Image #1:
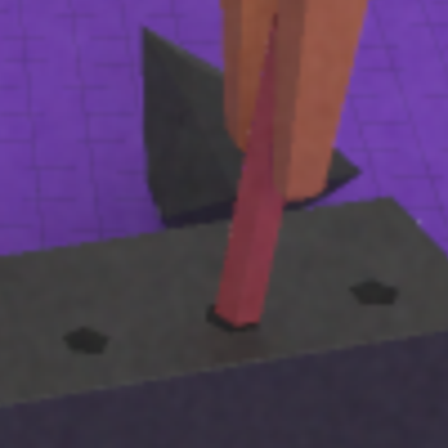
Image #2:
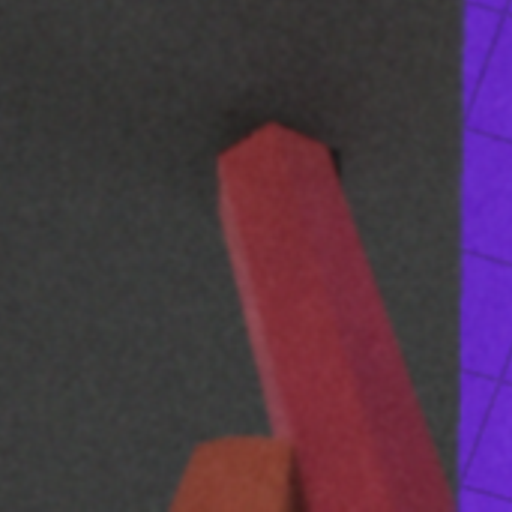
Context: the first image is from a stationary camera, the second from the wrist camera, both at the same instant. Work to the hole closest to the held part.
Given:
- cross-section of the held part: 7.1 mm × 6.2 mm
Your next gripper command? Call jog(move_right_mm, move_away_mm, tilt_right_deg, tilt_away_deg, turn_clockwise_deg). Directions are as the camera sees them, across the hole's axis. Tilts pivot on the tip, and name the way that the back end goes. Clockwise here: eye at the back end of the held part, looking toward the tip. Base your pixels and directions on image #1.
jog(-0.7, -0.9, -4, 10, 0)
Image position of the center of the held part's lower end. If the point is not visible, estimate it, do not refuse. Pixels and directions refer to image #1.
x=238, y=309
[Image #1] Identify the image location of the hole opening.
x=232, y=316
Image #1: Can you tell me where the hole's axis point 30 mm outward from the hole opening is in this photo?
x=250, y=126
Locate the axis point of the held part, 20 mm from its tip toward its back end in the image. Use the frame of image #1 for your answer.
x=260, y=201
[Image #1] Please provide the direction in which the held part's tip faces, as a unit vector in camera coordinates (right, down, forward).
[-0.08, 0.81, 0.57]
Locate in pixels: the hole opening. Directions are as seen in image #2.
x=280, y=185
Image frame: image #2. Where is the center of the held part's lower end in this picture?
x=271, y=175
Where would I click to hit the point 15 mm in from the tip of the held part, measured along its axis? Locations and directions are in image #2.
x=314, y=318
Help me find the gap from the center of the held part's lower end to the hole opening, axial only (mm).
1
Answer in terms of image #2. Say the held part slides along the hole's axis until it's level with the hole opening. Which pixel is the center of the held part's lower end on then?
x=272, y=169
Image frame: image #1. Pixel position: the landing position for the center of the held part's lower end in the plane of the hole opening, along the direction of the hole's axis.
x=237, y=314
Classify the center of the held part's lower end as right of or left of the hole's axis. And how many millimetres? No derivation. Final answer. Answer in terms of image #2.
1 mm left
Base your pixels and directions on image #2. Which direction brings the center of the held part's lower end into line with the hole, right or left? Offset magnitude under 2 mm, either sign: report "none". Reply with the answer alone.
none
